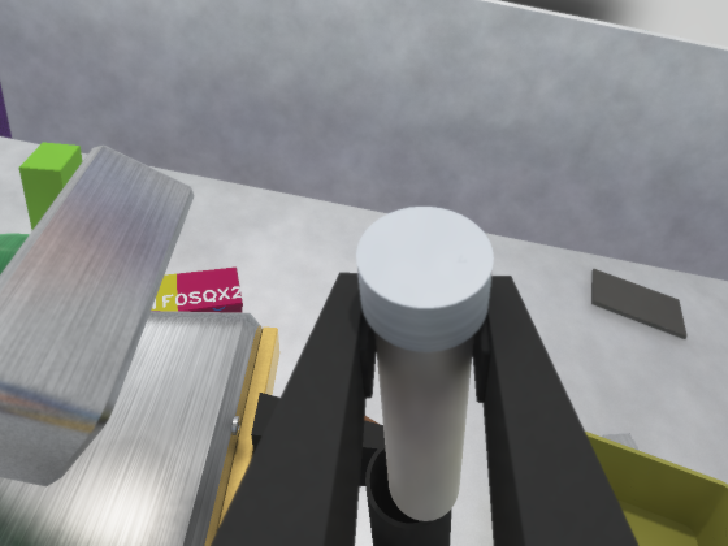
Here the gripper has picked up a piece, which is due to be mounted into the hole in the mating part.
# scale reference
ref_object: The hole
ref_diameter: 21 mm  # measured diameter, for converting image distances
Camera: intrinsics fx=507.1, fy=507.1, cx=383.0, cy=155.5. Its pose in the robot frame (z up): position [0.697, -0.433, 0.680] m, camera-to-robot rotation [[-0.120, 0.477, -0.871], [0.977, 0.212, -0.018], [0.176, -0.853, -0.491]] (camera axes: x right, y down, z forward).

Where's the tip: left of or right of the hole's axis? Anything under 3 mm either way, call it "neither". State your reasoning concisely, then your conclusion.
Tip at (423, 481), hole at (409, 478)
Gap along the axis ≈ 0.7 mm
Pushed straight in, it lands at (423, 482)
Its miss has a component of 14.8 px right
Scale that way ≈ 3.75 px/mm
Offset = 14.8 / 3.75 = 3.9 mm
Final answer: Right
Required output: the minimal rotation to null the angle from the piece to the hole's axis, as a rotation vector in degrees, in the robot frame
[0, -4, -1]
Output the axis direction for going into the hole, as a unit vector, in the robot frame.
[-0.05, 0.22, -0.97]
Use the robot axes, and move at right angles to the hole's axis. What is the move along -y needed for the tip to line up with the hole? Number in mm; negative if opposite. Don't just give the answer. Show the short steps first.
Move right ≈ -4.0 mm, along [-0.09, 0.97, 0.22]
Move farther from the camera ≈ 1.0 mm, along [-0.99, -0.10, 0.03]
y: -4.0 × 0.97 + 1.0 × -0.1 = -4.0 mm
Final answer: +4.0
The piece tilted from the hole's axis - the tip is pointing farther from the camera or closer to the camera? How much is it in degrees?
Farther, 4°
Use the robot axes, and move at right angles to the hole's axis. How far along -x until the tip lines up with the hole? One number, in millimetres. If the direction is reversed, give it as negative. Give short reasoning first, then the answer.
Move right ≈ -4.0 mm, along [-0.09, 0.97, 0.22]
Move farther from the camera ≈ 1.0 mm, along [-0.99, -0.10, 0.03]
x: -4.0 × -0.09 + 1.0 × -0.99 = -0.6 mm
Final answer: +0.6
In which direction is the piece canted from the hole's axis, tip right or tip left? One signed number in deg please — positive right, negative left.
0
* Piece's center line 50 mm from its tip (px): (424, 376)
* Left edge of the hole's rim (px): (370, 478)
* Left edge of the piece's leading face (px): (392, 480)
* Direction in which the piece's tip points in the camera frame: [0.05, 0.81, 0.58]
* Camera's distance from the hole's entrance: 16.1 cm
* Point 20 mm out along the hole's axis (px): (407, 436)
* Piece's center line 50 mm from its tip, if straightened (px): (422, 360)
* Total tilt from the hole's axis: 4°
